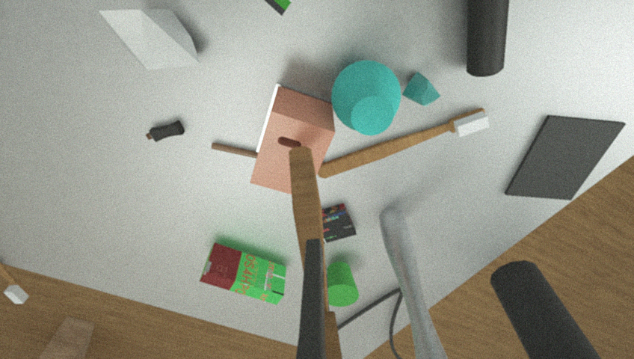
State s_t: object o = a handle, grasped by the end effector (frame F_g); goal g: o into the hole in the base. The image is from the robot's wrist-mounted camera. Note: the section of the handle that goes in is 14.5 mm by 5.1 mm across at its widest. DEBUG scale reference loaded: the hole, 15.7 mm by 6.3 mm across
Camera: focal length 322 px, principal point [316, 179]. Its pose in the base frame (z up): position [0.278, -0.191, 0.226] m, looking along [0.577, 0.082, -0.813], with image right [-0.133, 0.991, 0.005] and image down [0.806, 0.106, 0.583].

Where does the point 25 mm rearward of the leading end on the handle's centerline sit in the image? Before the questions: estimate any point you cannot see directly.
[302, 172]
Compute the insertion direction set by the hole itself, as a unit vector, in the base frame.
[0.00, 0.00, -1.00]
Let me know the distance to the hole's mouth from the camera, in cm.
20.6 cm
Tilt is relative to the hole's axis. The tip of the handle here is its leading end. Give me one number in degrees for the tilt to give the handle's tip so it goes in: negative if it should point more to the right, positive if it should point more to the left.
-6°
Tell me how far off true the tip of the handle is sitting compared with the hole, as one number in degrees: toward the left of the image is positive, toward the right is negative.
6°
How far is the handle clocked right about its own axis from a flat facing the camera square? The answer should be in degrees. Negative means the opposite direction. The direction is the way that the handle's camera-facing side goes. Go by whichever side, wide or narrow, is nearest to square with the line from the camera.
1
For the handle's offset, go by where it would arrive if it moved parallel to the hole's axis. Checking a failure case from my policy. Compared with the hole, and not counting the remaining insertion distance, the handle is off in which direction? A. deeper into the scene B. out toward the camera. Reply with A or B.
A
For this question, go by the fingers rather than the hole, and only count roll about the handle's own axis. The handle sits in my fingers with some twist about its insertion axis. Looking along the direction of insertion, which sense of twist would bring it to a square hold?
Counterclockwise
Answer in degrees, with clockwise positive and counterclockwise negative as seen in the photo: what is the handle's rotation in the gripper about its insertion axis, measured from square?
+5°
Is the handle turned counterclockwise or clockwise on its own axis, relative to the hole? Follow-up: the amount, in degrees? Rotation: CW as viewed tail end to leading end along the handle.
Counterclockwise, 23 degrees
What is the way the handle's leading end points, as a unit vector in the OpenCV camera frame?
[-0.11, -0.63, 0.77]
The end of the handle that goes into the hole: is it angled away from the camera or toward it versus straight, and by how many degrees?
Toward the camera, 3°
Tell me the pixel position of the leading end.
[299, 148]
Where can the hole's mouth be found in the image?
[289, 143]
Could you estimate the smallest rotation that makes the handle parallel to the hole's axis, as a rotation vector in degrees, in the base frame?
[6, -3, 0]
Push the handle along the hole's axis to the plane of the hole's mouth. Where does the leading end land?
[300, 146]
